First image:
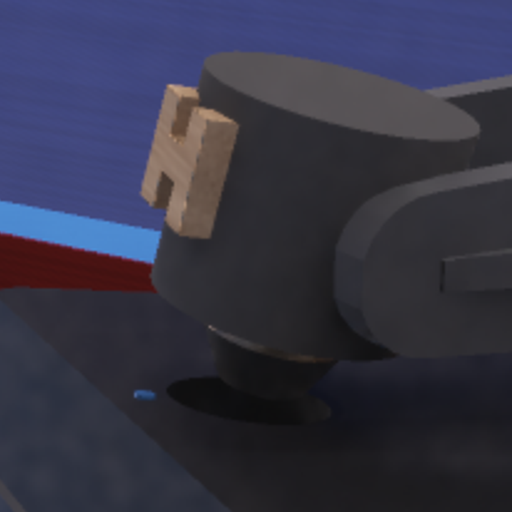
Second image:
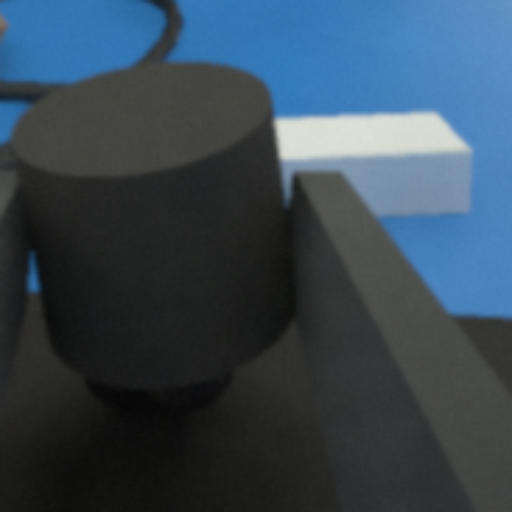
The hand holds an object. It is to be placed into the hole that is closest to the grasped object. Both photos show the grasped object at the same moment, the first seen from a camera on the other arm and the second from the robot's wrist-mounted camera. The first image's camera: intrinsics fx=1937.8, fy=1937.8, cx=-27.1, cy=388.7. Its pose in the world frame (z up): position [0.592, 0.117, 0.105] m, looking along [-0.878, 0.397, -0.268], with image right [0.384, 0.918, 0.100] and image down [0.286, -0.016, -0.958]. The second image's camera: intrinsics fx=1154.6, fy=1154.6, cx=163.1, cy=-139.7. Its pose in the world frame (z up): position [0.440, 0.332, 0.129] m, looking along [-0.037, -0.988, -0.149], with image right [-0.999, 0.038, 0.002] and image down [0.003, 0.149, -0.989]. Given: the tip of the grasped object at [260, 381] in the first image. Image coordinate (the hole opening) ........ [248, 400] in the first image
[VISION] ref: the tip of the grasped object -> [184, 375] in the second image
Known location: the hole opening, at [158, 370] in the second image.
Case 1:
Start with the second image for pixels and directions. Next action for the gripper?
Tilt the object's top 9 deg right and 3 deg away from the camera, pivoting on its leading end. Shift the object 3 mm left and 3 mm away from the camera. Then push it straight in.
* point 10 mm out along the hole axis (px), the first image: [263, 301]
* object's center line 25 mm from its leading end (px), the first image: [327, 142]
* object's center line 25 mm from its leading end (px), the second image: [148, 157]
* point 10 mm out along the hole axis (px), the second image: [158, 283]
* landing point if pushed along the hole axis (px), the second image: [184, 385]
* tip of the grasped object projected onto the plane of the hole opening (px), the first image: [259, 391]

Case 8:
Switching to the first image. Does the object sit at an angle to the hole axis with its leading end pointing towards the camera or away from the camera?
away

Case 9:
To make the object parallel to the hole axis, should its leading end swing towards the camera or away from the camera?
towards
